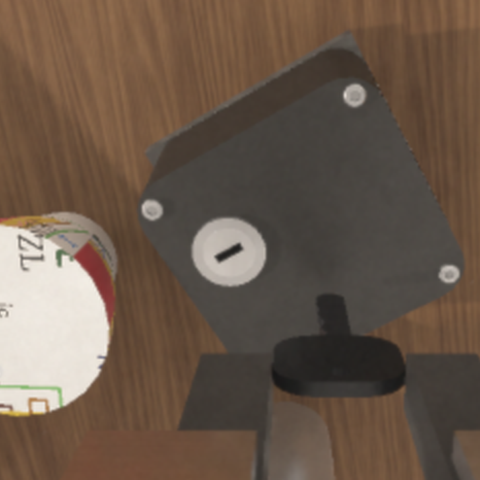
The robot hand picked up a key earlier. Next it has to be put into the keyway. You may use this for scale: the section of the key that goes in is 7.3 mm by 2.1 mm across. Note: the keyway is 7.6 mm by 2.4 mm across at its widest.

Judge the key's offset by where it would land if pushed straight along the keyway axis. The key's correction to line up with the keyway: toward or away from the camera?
Toward

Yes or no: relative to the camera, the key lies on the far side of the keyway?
Yes

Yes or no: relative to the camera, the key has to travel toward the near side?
Yes

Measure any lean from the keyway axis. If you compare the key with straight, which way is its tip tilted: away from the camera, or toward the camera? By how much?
Away from the camera, 10 degrees

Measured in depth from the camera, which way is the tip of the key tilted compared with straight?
Away from the camera

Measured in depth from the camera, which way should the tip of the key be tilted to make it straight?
Toward the camera

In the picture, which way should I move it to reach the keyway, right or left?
left

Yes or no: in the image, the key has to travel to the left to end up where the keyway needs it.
Yes

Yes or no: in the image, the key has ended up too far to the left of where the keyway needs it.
No

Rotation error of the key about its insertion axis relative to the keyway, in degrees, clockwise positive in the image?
+30
